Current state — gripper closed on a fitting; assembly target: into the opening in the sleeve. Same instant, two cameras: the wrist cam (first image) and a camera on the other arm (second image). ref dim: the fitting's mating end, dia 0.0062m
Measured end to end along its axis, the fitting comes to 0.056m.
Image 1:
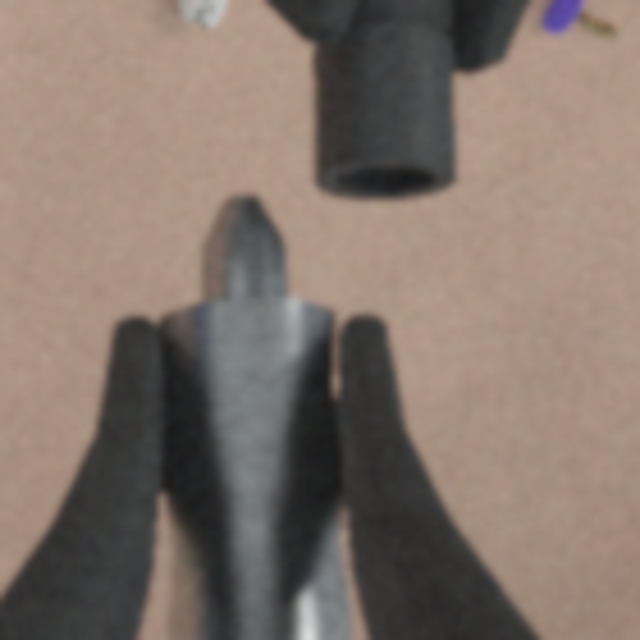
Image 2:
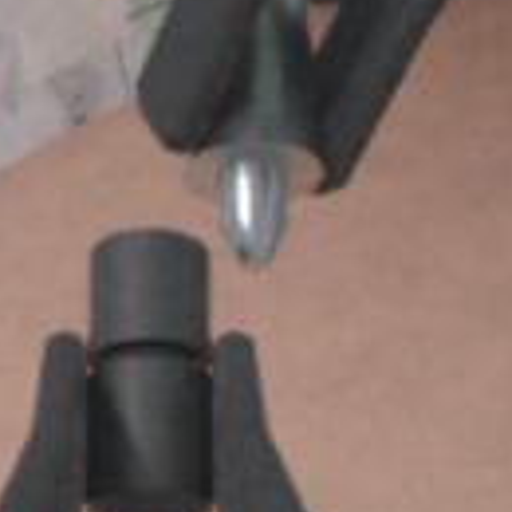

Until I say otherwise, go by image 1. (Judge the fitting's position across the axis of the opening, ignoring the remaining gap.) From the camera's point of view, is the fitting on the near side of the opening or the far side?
The near side.
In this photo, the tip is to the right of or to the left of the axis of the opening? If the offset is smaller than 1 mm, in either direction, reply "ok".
left
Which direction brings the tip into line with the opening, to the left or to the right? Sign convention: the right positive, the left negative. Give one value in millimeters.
+10.2
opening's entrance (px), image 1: (385, 181)
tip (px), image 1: (241, 199)
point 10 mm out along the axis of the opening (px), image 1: (389, 318)
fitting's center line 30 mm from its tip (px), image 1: (258, 627)
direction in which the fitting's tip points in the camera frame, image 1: [-0.03, -0.98, 0.22]
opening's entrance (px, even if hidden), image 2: (149, 257)
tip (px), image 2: (255, 266)
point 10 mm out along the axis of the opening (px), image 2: (149, 154)
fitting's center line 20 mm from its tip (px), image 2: (247, 69)
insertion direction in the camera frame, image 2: [0.00, 0.92, -0.40]
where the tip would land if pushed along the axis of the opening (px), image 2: (255, 280)
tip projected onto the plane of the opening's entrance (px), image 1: (241, 180)
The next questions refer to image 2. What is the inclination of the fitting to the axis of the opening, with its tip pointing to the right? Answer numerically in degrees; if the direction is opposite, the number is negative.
+1
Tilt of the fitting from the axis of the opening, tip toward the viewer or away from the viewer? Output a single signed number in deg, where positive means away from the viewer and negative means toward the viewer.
+2
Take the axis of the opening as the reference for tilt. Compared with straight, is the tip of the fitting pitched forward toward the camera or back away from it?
The tip is pitched back away from the camera.
